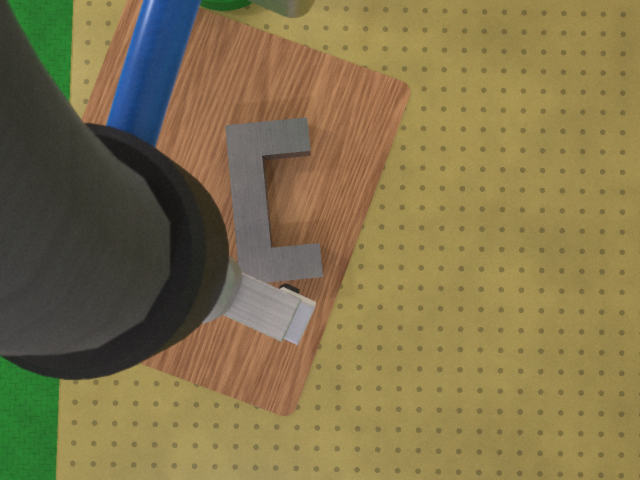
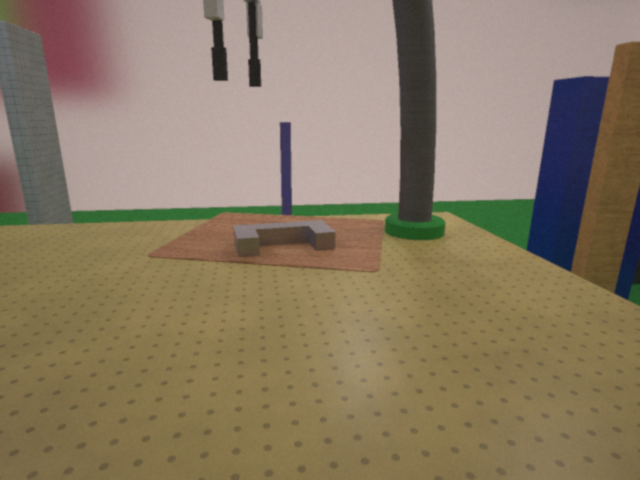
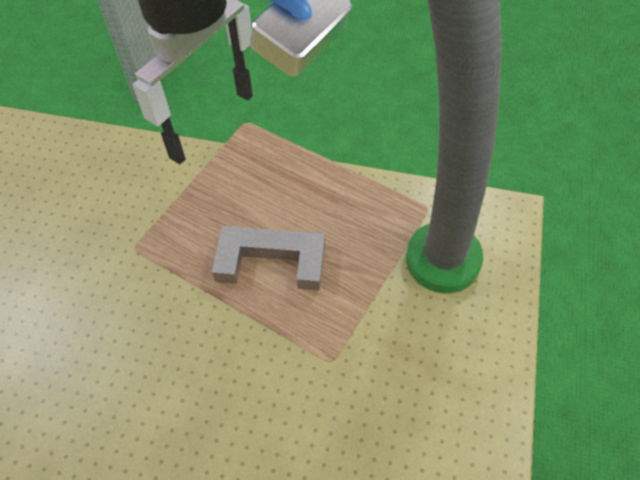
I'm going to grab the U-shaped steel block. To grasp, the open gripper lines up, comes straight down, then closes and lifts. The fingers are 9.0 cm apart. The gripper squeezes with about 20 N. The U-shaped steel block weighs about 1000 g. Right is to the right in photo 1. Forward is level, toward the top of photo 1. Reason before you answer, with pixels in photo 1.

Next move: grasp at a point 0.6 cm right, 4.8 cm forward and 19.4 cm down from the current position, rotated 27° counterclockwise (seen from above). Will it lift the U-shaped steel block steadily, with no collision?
Open fingertips: [193, 204] and [306, 200]
Their height above the table: 1.1 cm
Way in: clear.
The fingers overlap it by 1.3 cm from their tips.
Width at the pads: 2.6 cm
Once gripped, the pads press on it head-on.
Weight: about 1000 g
Center of mass: [266, 203], 1.3 cm horizontally from the middle of where it's gripped
The pads can hold that.
Answer: Yes
